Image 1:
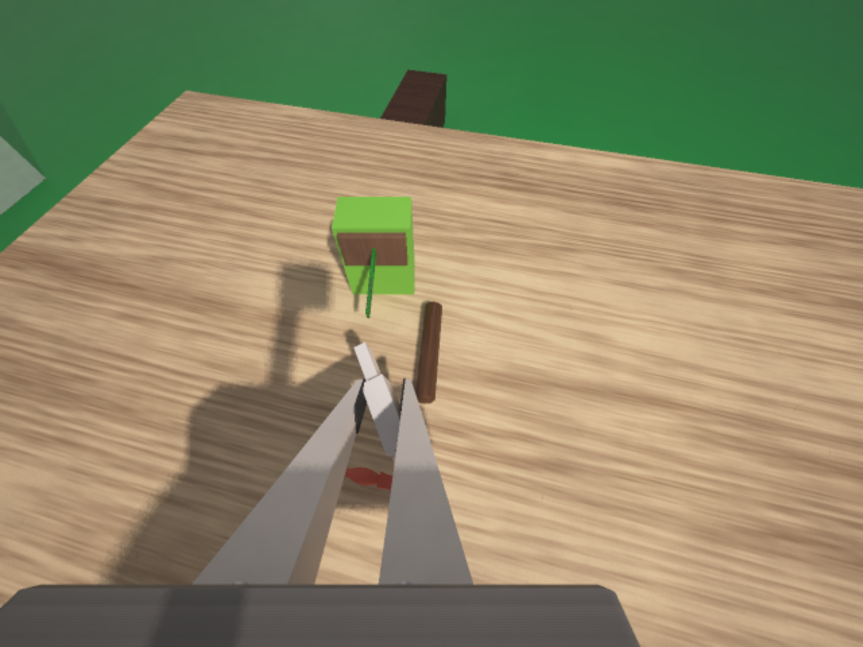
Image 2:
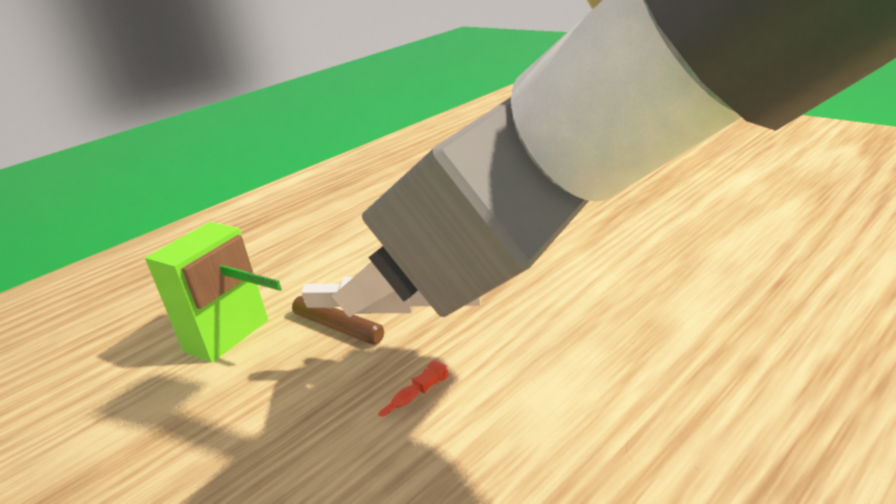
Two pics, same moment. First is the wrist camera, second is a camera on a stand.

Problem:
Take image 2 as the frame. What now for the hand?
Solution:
Swing the held cover's back end 14.9° toward the bottom of the picture and 18.7° toward the viewer, pivoting on its leading end. Turn it 11.1° clockwise, as seen from its back end. Shift the held cover 1.6 mm toward the top of the picture. Then slide it straight on.

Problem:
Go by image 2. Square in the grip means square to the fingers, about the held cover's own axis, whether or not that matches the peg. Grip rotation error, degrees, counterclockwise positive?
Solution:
+10.9°

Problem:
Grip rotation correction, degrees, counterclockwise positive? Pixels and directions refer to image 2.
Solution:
-10.9°
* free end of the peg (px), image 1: (367, 315)
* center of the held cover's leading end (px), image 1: (362, 348)
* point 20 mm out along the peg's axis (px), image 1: (364, 347)
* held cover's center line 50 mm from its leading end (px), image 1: (396, 436)
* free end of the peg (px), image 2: (279, 285)
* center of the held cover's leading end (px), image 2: (305, 295)
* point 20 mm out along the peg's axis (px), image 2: (306, 293)
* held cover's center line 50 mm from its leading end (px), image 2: (397, 294)
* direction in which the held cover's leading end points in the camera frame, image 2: [-0.98, 0.02, 0.17]
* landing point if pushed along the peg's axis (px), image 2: (278, 288)
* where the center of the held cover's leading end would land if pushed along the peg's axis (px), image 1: (366, 316)
